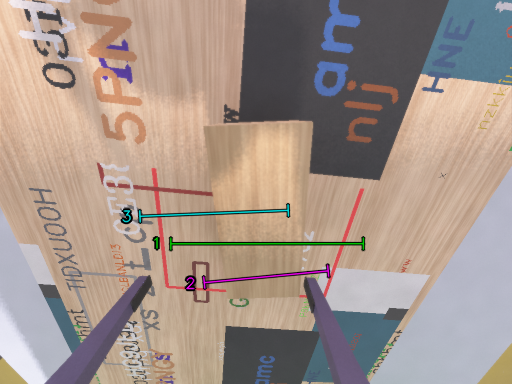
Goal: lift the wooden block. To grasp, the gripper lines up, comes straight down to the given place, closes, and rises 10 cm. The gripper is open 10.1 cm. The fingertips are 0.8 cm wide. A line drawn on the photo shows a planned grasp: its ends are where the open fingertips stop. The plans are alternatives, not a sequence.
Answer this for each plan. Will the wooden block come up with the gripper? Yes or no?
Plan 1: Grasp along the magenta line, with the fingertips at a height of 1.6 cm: No
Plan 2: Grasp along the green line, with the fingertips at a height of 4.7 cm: No
